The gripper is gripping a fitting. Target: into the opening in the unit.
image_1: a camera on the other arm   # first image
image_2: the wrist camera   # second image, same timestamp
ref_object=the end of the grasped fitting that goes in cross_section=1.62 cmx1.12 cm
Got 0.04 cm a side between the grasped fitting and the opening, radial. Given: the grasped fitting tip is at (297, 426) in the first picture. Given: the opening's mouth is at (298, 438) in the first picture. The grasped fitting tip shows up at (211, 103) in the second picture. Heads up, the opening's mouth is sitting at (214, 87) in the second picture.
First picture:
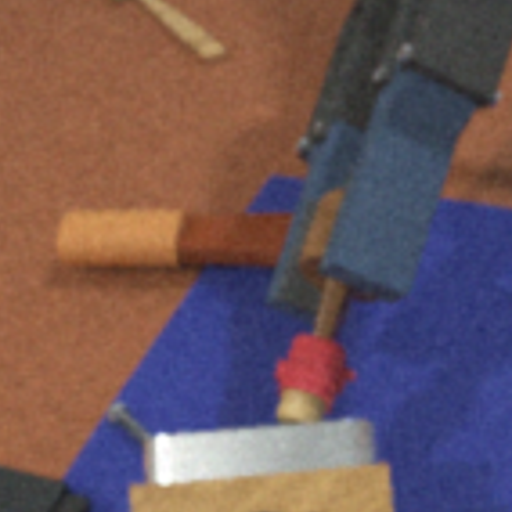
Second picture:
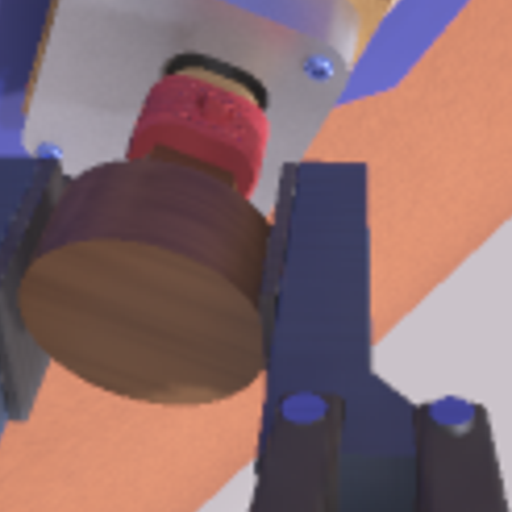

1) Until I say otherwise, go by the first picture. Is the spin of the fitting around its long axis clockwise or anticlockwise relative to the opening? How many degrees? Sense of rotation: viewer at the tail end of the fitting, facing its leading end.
0°
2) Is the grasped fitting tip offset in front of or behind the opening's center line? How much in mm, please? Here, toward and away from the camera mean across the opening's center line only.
0 mm
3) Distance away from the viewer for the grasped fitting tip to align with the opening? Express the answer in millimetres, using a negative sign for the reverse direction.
0
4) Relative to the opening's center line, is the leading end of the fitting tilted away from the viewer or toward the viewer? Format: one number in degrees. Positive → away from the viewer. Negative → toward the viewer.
-1
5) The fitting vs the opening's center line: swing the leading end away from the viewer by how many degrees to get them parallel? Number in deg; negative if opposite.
+1
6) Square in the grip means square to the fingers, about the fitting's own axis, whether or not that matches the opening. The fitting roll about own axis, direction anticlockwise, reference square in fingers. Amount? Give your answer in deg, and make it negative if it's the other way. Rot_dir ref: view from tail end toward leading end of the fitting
-24
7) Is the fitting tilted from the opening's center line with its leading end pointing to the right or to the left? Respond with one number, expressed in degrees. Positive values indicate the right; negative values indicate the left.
-21
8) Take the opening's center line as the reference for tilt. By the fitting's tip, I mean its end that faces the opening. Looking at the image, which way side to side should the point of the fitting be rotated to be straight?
Right
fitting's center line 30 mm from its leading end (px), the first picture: (329, 321)
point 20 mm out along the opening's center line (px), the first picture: (292, 364)
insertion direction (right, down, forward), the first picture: [0.09, 0.98, -0.19]
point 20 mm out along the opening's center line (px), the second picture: (187, 178)
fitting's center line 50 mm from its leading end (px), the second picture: (161, 272)
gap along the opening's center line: 3 mm
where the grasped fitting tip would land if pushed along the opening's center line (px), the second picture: (215, 88)
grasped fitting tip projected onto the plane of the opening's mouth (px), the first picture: (298, 438)
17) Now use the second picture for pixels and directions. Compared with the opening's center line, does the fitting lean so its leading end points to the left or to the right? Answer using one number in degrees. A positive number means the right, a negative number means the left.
0
